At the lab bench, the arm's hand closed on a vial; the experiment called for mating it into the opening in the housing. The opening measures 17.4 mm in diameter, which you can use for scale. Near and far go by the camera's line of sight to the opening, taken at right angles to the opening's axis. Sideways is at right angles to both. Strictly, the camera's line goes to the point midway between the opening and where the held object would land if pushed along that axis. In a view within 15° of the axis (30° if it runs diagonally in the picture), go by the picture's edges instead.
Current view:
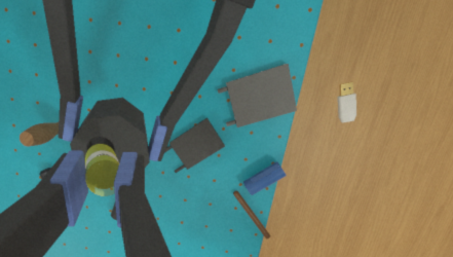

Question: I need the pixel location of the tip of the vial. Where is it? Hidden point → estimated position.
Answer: (100, 158)

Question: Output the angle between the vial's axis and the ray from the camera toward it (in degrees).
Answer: 12.4 degrees

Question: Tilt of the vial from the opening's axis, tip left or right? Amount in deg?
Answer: left, 5.5 degrees

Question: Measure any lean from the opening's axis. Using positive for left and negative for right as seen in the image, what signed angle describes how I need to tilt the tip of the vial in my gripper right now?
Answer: -5.5°

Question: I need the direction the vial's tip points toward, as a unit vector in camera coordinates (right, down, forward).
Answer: [-0.27, -0.28, 0.92]

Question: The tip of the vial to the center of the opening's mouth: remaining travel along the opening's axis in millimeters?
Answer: 27.3 mm

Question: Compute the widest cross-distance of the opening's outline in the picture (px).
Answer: 28 px

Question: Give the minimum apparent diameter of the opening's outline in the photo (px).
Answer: 25 px

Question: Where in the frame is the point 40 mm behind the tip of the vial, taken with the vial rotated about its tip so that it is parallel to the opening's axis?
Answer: (91, 191)

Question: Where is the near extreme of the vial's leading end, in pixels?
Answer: (104, 145)

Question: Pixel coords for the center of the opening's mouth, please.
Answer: (100, 150)

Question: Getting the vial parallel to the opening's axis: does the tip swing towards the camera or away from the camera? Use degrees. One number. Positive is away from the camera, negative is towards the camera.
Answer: -11.4

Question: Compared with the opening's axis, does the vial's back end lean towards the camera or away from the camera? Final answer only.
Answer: towards

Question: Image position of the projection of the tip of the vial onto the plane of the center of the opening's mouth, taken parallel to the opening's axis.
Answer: (105, 142)

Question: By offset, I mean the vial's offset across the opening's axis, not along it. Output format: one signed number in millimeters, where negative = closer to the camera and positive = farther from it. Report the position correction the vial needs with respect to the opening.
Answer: 5.9

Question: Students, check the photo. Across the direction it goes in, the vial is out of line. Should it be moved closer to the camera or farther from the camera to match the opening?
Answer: Farther
